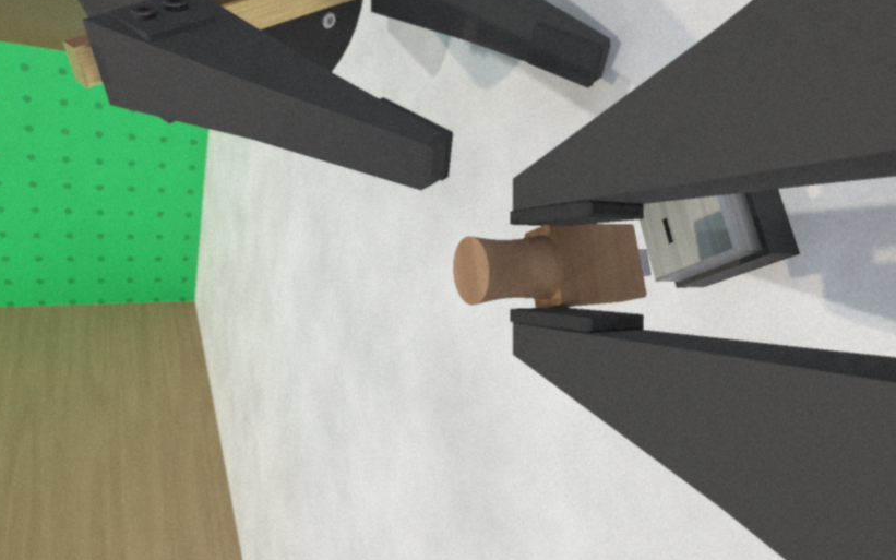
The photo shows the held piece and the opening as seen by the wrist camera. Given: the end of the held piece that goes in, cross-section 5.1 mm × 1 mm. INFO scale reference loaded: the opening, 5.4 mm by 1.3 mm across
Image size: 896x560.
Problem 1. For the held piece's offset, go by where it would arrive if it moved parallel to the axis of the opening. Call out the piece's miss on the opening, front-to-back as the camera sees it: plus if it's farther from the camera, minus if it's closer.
-5.0 mm

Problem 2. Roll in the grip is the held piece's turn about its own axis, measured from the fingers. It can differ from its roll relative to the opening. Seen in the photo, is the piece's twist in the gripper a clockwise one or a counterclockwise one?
It's a counterclockwise twist.

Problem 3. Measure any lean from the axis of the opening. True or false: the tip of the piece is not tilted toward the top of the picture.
False

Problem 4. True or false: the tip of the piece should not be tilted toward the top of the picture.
True

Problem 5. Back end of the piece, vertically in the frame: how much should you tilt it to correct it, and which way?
2°, up

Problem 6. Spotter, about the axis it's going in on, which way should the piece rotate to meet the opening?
Counterclockwise

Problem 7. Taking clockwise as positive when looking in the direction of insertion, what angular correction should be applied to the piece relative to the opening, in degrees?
-7°

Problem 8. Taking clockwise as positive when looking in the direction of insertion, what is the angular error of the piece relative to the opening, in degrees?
7°

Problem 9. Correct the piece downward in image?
No

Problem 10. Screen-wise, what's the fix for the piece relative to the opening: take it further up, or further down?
Take it further up on the screen.
